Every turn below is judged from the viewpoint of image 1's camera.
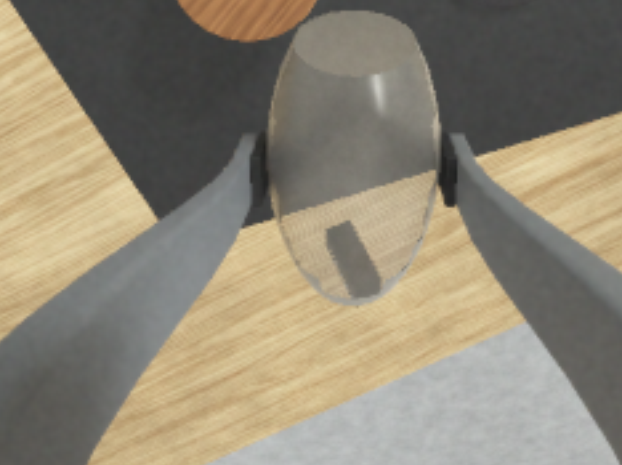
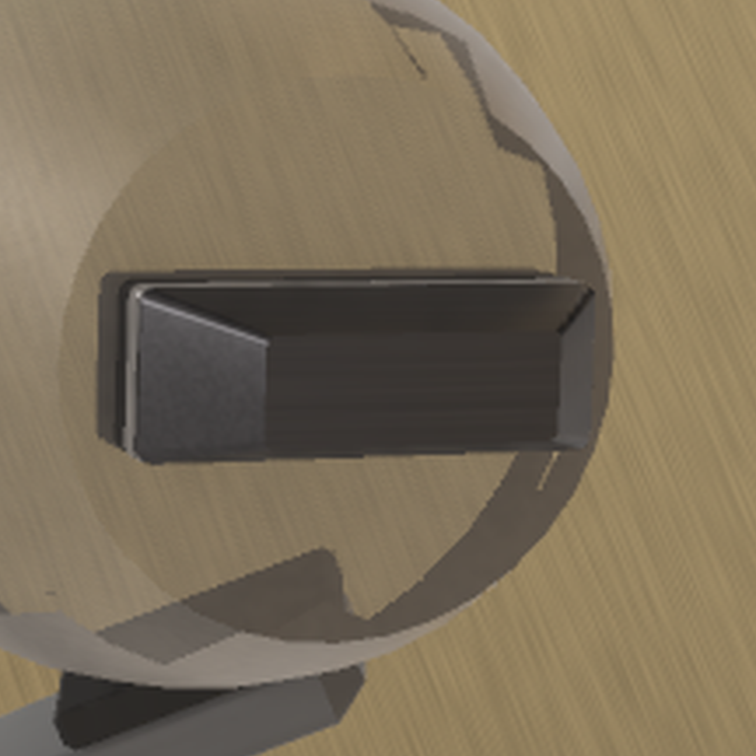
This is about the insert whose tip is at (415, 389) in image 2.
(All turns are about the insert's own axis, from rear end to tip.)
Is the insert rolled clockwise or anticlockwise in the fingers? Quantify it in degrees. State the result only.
24° anticlockwise

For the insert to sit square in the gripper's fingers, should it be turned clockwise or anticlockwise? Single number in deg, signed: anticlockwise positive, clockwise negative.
-24
